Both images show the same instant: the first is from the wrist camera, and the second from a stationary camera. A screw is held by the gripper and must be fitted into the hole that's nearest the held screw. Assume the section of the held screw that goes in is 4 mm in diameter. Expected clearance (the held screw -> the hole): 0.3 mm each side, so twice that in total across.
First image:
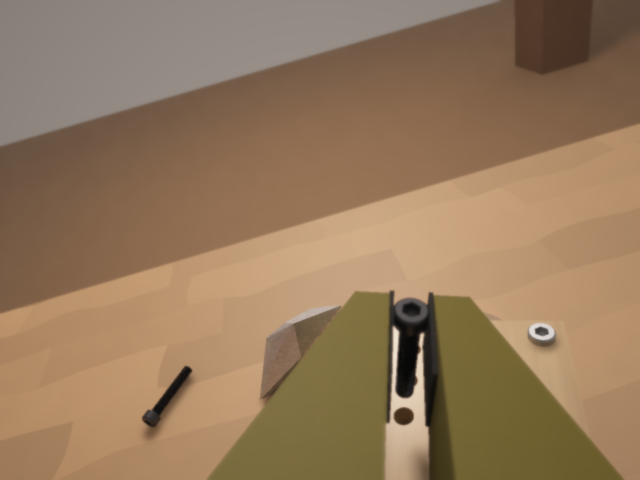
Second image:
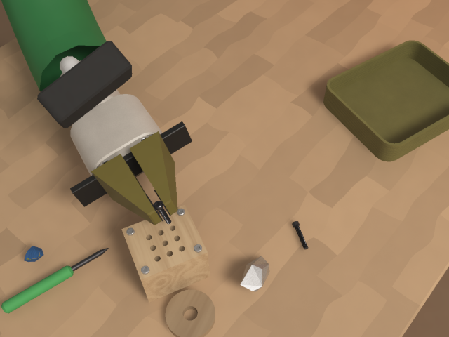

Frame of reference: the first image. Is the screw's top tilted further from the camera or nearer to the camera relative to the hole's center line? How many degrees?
nearer, 8°

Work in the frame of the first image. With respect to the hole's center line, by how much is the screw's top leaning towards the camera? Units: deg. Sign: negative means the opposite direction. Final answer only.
+8

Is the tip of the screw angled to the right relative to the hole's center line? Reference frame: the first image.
no

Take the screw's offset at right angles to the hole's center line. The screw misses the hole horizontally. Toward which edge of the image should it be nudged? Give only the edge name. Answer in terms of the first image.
left

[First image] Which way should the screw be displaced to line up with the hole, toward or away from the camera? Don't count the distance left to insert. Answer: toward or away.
away

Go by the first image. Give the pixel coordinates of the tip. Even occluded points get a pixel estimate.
[404, 390]

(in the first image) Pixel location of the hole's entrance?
[403, 416]

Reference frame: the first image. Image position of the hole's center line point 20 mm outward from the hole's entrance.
[389, 354]

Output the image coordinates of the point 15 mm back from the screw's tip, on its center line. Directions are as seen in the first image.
[408, 347]

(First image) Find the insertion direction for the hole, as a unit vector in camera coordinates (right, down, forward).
[0.23, 0.82, 0.53]

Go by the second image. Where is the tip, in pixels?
[169, 221]

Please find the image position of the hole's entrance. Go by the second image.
[172, 228]

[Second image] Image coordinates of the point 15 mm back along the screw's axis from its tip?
[162, 211]

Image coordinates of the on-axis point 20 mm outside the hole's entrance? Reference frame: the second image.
[169, 214]

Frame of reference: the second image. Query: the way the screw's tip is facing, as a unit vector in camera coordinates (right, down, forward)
[0.23, 0.58, 0.78]

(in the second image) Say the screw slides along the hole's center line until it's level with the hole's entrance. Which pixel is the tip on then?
[170, 228]

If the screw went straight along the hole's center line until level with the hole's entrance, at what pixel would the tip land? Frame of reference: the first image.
[410, 419]

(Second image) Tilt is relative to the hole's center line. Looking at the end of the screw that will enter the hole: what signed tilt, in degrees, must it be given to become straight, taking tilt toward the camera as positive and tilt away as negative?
-3°
